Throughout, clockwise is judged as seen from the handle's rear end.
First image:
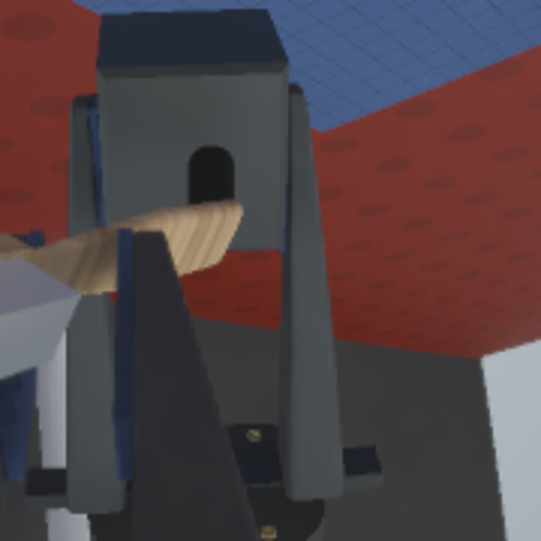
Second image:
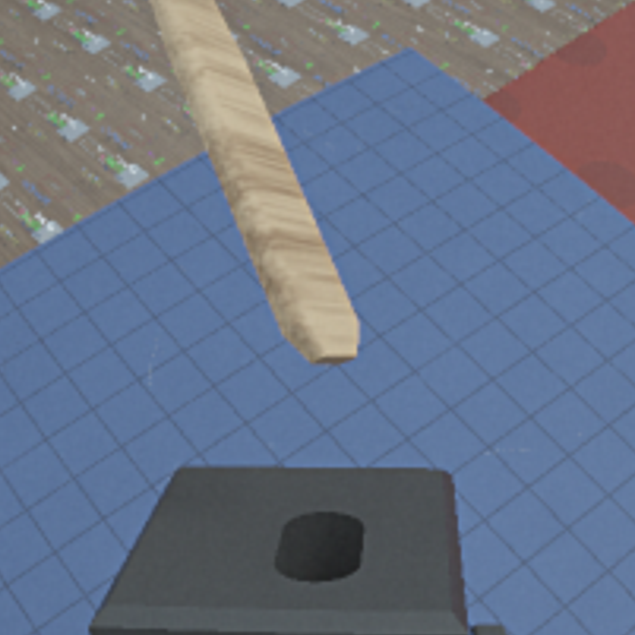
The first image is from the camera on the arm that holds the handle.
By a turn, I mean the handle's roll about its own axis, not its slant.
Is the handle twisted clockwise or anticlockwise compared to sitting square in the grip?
Clockwise
